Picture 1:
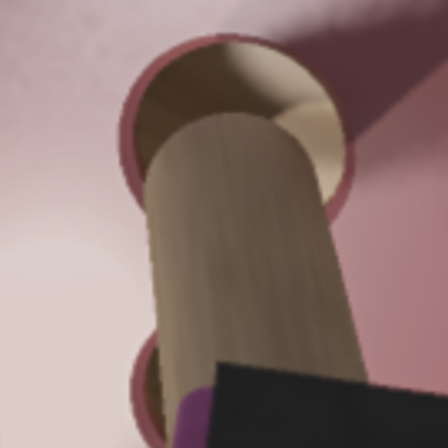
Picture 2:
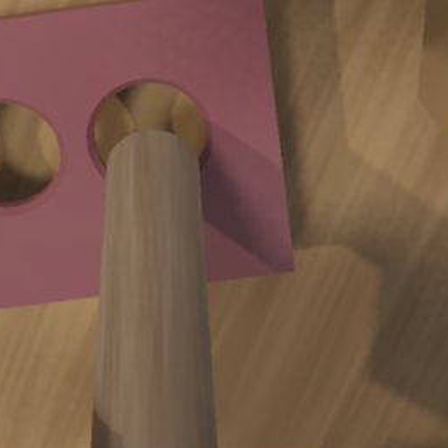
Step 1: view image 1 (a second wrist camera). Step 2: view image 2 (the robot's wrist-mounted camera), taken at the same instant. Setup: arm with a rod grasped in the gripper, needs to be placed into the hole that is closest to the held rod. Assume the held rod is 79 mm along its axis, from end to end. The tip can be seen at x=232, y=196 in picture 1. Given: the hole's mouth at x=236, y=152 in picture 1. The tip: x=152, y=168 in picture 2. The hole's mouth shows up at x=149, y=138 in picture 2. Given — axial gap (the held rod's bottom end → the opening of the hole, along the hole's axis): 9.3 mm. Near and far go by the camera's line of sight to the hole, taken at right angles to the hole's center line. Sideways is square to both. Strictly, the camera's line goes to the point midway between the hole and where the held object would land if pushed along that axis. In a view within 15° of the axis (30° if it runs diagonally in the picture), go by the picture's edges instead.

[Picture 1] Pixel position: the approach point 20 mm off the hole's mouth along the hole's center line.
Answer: x=191, y=260
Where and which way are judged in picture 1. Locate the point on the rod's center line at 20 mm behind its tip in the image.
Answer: x=254, y=324
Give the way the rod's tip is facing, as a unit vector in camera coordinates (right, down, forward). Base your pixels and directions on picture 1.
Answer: [-0.12, -0.59, 0.80]
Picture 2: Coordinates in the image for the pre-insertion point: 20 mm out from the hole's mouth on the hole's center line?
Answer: x=148, y=191
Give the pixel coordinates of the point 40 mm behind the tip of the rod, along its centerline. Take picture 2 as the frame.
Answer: x=153, y=380
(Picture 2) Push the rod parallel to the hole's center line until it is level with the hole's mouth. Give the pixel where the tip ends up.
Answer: x=152, y=145
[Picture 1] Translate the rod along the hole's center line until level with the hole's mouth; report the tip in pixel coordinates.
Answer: x=250, y=148
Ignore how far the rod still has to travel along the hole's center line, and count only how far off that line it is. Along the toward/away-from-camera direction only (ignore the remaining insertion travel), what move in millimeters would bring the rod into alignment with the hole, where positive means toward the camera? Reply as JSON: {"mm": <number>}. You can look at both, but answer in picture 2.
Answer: {"mm": 1.1}
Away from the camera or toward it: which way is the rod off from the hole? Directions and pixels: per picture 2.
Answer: away
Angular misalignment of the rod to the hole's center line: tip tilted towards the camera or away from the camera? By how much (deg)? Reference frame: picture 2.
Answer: towards, 13 deg
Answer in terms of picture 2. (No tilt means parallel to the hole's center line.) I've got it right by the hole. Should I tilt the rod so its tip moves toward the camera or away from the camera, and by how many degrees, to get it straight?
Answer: Tip away from the camera, 13°
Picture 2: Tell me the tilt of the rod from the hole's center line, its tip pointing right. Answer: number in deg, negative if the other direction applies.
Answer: 0
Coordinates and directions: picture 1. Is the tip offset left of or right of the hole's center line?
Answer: right
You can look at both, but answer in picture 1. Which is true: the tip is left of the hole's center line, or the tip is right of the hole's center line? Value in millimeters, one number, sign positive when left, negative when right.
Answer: -1.0
